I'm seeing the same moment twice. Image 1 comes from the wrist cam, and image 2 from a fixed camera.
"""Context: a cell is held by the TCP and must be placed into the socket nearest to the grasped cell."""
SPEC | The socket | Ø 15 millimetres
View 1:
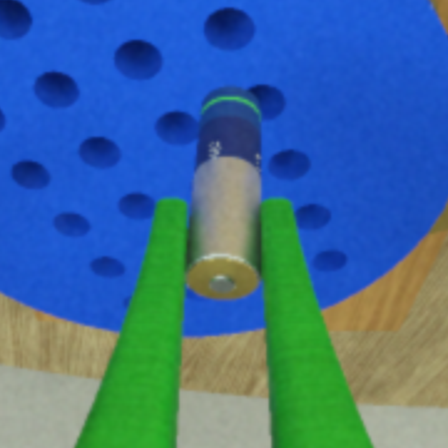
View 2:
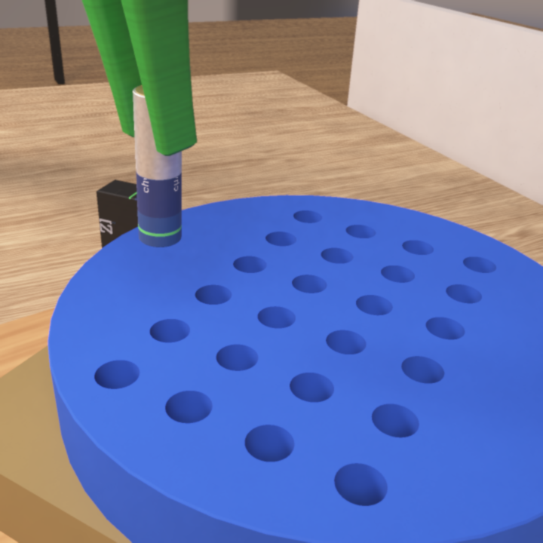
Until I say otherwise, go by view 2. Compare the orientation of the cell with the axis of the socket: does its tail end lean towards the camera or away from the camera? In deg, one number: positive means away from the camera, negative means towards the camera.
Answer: -2

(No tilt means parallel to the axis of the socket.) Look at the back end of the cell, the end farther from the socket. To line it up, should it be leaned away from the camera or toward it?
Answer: Away

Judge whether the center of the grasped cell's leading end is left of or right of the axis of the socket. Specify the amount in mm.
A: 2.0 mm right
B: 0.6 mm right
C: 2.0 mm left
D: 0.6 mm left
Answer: C

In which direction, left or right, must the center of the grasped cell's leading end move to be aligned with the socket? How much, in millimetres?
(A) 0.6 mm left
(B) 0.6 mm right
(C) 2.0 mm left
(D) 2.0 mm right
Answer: D

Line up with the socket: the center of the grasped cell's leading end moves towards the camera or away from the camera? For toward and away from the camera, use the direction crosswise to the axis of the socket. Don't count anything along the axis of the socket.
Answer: Away

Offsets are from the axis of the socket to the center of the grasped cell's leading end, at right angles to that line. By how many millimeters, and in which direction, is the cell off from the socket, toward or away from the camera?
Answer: 1.1 mm toward the camera
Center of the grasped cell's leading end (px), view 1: (230, 108)
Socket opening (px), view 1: (229, 29)
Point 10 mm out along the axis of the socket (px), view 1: (229, 48)
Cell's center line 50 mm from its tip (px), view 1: (222, 280)
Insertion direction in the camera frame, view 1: [0.00, -0.73, 0.68]
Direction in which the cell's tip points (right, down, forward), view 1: [0.04, -0.73, 0.68]
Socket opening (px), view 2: (169, 330)
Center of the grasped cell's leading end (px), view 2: (160, 237)
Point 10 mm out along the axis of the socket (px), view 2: (169, 308)
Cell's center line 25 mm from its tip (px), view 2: (159, 168)
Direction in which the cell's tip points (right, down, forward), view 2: [-0.08, 0.84, 0.53]
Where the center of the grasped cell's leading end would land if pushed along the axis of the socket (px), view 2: (164, 332)
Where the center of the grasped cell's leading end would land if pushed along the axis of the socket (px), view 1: (229, 23)
